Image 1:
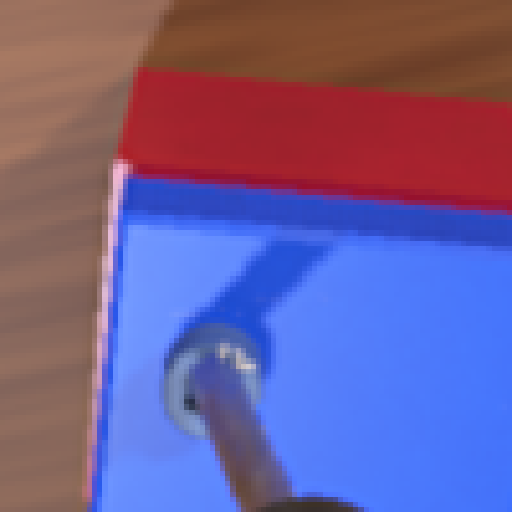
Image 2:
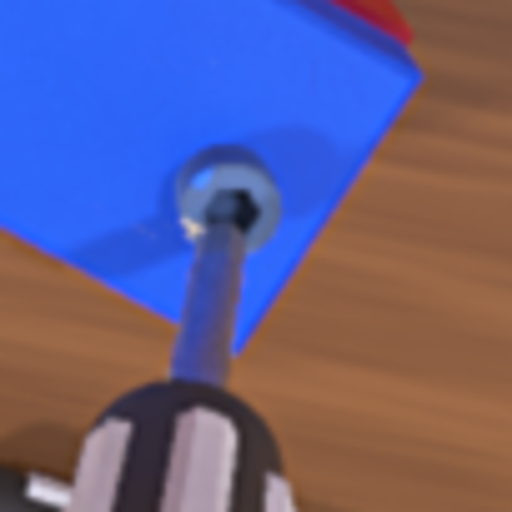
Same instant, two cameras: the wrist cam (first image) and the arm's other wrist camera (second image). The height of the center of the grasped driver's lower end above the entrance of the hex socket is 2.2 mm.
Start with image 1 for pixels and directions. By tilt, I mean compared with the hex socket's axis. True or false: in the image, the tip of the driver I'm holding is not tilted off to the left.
False
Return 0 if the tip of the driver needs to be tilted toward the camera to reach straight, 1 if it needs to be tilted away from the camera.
0
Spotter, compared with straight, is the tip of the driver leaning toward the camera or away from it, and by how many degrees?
Away from the camera, 3°
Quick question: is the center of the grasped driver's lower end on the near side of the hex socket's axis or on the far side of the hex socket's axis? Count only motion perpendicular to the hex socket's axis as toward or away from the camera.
near side
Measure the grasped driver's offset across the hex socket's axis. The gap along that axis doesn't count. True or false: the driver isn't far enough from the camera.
True
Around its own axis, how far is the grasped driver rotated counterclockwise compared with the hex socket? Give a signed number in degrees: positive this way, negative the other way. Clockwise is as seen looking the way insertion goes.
5
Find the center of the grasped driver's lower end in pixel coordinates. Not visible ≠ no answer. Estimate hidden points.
[212, 377]
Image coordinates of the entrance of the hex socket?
[212, 394]
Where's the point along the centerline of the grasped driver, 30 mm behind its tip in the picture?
[259, 485]
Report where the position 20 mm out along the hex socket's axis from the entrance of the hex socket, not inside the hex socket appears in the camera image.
[207, 475]
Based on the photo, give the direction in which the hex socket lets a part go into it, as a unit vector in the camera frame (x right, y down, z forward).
[0.01, -0.24, 0.97]
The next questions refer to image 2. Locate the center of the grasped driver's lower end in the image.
[221, 242]
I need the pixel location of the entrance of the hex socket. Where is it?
[232, 212]
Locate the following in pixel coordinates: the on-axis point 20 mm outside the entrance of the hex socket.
[256, 287]
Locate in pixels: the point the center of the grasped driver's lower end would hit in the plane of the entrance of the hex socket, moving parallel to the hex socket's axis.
[219, 234]
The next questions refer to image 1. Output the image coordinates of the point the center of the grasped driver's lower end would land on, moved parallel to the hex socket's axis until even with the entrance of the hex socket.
[213, 369]
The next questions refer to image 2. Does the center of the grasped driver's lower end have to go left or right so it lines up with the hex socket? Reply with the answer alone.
right
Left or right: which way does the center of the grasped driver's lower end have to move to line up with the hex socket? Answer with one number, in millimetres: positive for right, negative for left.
1.8
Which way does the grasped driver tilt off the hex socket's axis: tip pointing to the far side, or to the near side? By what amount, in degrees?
far side, 4 deg
